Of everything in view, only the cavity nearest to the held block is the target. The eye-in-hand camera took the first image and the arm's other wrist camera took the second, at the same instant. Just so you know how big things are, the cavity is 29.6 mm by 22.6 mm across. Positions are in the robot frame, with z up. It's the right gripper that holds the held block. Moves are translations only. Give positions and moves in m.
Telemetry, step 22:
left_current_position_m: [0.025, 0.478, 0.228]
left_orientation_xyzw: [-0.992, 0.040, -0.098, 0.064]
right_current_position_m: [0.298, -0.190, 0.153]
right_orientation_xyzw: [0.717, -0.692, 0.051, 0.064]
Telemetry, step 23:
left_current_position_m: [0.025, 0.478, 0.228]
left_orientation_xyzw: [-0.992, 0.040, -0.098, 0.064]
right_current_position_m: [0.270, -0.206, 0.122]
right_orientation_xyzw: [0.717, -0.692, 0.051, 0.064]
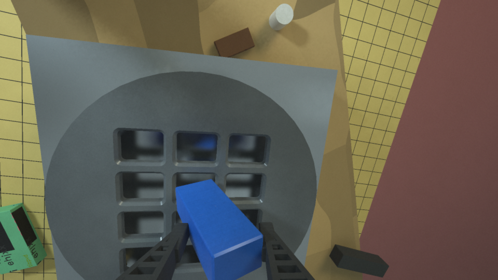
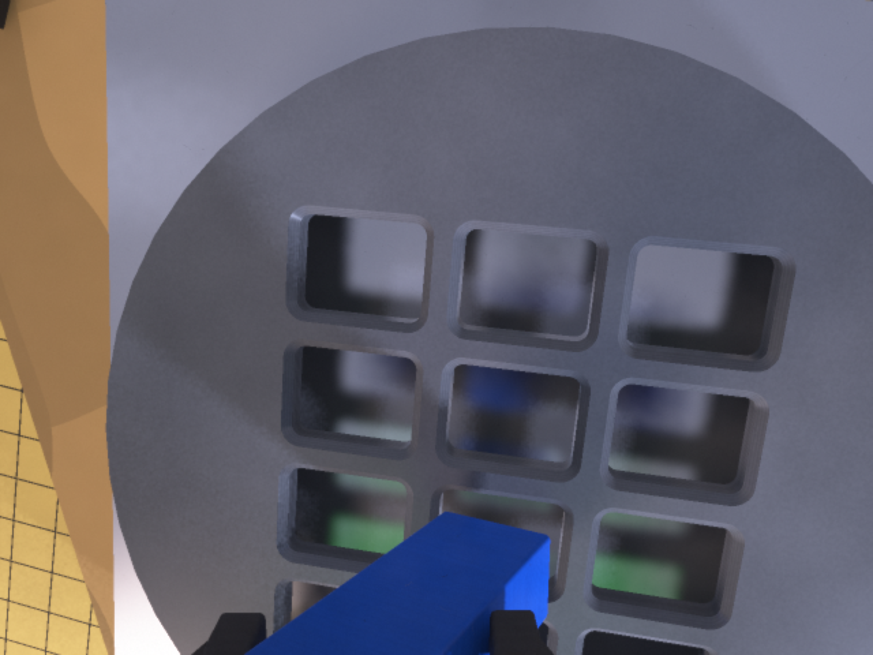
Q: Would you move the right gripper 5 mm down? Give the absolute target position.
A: [0.270, -0.206, 0.117]
